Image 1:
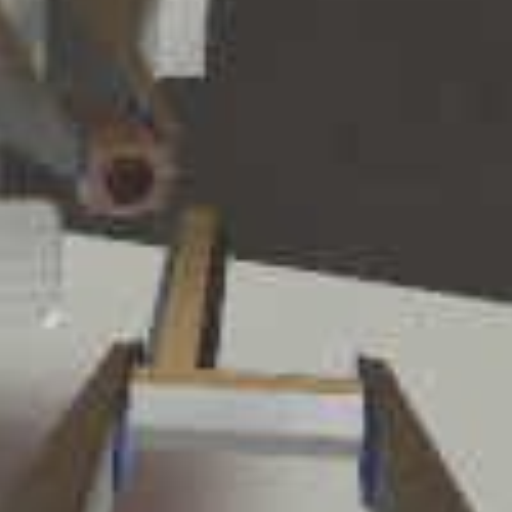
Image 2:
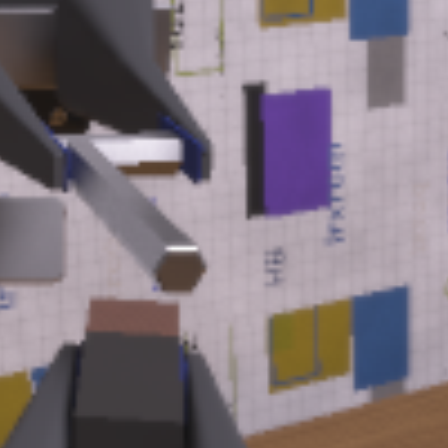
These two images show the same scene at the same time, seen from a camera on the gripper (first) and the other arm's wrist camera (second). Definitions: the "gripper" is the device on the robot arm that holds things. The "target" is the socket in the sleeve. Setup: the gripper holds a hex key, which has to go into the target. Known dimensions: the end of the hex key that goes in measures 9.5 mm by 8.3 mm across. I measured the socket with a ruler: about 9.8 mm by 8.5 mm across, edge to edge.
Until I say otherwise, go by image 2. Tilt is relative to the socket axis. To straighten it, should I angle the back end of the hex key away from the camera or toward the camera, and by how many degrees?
Away from the camera, 3 degrees
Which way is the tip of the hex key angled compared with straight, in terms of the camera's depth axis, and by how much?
Away from the camera, 3°
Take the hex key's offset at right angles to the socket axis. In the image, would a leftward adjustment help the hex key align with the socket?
Yes
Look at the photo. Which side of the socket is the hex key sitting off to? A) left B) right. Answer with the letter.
B
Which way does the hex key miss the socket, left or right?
right
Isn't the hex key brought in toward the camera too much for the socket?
Yes
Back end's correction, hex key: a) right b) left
a
